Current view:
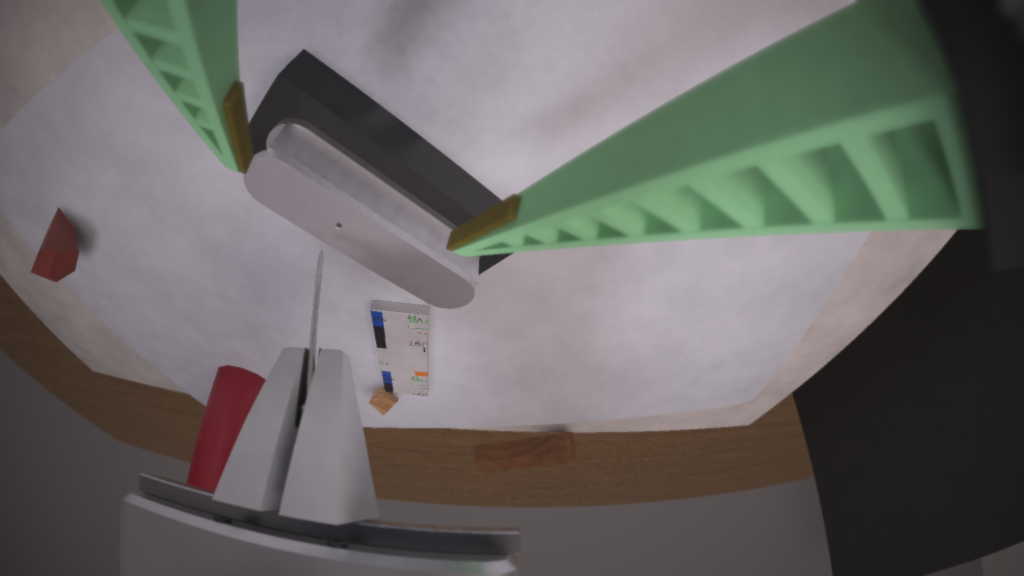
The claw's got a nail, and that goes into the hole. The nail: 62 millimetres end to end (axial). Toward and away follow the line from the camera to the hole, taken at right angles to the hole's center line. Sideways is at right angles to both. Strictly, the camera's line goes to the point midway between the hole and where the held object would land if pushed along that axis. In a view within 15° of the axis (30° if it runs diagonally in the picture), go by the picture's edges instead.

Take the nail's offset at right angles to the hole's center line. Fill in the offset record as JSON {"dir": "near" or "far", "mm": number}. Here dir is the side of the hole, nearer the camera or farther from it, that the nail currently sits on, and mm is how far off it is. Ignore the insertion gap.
{"dir": "far", "mm": 4.1}
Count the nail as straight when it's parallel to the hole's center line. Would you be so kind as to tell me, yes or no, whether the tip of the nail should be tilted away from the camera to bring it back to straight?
No
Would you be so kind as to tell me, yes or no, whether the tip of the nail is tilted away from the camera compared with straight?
Yes
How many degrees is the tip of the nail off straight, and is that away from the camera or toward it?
7°, away from the camera
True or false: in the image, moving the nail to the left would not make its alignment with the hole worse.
False
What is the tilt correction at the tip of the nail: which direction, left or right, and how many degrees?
Right, 10°
